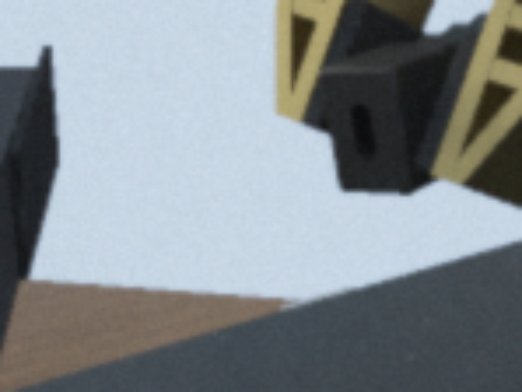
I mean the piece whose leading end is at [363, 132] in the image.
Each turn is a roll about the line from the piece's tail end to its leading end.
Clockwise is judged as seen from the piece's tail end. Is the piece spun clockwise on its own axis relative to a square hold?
yes

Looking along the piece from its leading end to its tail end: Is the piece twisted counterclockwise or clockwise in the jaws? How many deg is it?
counterclockwise, 17 degrees

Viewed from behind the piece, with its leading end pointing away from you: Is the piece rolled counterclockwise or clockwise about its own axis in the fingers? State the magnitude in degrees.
clockwise, 17 degrees
